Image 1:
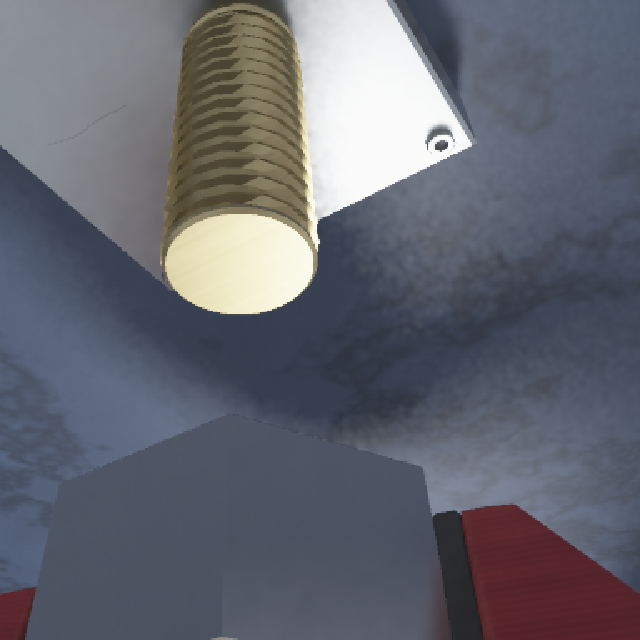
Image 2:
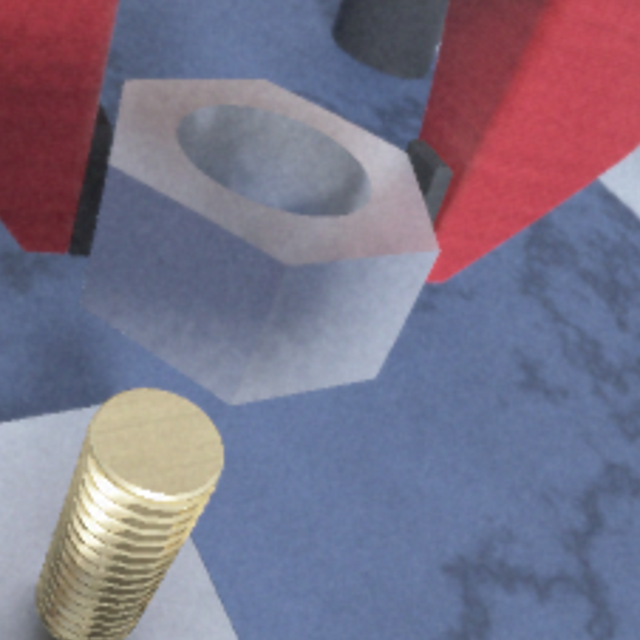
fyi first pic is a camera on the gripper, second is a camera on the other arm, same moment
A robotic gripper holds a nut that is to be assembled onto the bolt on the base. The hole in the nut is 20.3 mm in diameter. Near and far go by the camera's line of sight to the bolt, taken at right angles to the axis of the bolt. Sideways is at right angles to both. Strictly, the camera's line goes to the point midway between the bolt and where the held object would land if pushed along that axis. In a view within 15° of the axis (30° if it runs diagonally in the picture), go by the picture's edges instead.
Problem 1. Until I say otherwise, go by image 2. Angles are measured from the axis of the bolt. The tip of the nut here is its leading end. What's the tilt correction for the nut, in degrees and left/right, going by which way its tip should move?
2° left
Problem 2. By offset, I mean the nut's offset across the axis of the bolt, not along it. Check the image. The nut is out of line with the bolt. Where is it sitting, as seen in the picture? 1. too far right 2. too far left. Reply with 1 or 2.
1
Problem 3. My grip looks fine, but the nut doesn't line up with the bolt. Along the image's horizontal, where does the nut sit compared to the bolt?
To the right of it.
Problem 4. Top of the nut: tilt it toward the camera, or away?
Toward
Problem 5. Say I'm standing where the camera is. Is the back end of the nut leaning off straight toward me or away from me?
Away
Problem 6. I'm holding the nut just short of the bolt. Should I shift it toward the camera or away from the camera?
I should shift it away from the camera.
